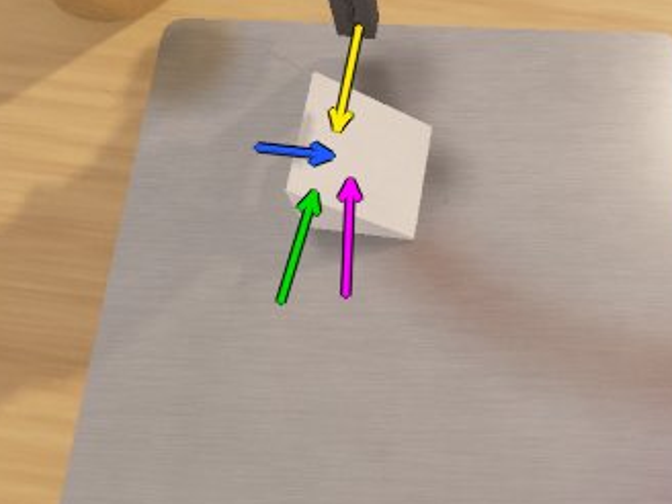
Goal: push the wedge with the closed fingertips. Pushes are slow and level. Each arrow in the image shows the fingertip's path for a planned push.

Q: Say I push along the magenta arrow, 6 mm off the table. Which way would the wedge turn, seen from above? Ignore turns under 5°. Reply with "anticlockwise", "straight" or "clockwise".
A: straight
